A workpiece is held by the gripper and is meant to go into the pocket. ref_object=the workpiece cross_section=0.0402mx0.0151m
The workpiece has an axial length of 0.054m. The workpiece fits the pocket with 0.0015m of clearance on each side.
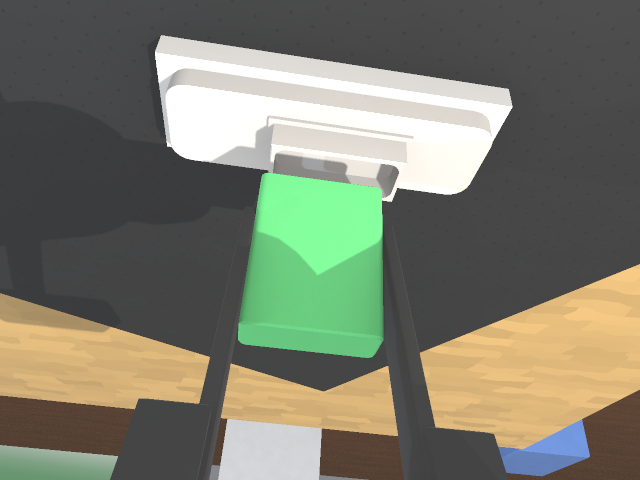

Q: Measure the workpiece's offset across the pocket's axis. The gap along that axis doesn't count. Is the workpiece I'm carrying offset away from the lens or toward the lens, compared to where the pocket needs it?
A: It's offset toward the lens.

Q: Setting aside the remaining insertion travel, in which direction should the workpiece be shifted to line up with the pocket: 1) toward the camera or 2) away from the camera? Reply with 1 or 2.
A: 2

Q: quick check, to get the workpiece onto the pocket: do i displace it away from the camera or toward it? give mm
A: away from the camera, 1.2 mm

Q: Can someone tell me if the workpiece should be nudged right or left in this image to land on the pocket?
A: It should be nudged right.

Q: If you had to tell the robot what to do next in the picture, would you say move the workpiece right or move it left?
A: I'd say move it right.
